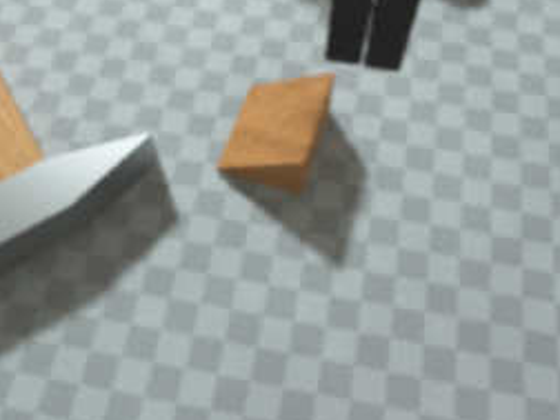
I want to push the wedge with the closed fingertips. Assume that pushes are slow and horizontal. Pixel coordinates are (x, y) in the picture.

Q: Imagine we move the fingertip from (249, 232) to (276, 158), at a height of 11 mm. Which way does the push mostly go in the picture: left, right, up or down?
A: up

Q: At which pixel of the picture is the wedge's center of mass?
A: (286, 131)

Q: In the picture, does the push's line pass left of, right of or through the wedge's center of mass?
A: Through it

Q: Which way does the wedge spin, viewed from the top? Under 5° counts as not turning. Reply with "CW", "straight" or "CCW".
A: straight
